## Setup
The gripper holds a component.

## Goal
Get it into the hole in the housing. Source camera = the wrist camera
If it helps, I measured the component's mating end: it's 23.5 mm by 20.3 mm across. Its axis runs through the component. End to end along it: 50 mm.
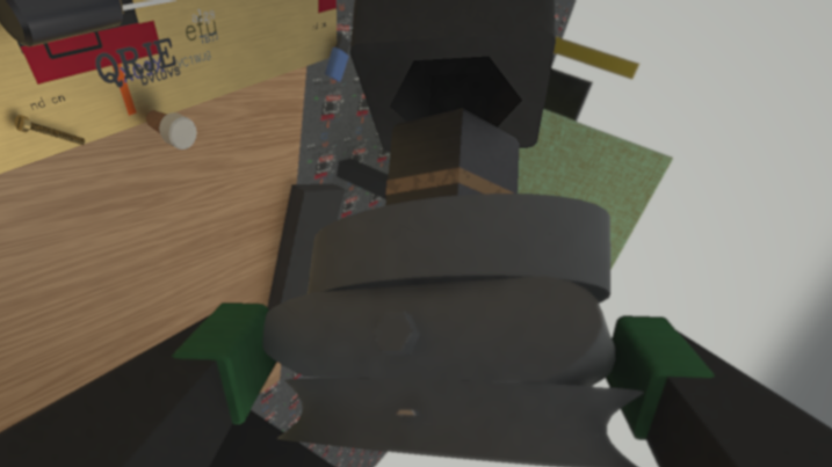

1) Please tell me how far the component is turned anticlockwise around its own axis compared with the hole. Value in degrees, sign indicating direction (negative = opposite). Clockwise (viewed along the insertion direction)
18

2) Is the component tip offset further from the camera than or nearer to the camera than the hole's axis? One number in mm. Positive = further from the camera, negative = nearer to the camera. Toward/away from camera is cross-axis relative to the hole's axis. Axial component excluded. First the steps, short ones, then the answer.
Tip at (451, 151), hole at (454, 103)
Gap along the axis ≈ 11.9 mm
Pushed straight in, it lands at (453, 90)
Its miss has a component of 12.9 px nearer to the camera
Scale that way ≈ 3.93 px/mm
Offset = 12.9 / 3.93 = 3.3 mm
=> -3.3

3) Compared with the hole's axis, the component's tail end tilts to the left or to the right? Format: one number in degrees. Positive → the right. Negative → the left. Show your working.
Tip at (451, 151)
50 mm back along its center line: (432, 451)
If it were straight, that would be at (441, 452)
The difference has a component of 9.6 px to the left
At about 6.71 px/mm, that's 9.6 / 6.71 = 1.4 mm
Its tail end leans asin(1.4 / 50) = 2° that way, so its tip points to the right
=> -2

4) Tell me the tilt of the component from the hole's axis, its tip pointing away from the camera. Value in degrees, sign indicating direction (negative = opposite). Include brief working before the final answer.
If it were straight, the component would be seen about 56° from end-on
It's seen about 57° from end-on
Its tail end leans 57 - 56 = 1° further from the camera, so its tip points nearer to the camera
=> -1
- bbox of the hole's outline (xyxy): [392, 56, 518, 139]
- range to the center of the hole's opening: 9.6 cm
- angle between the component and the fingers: 48°
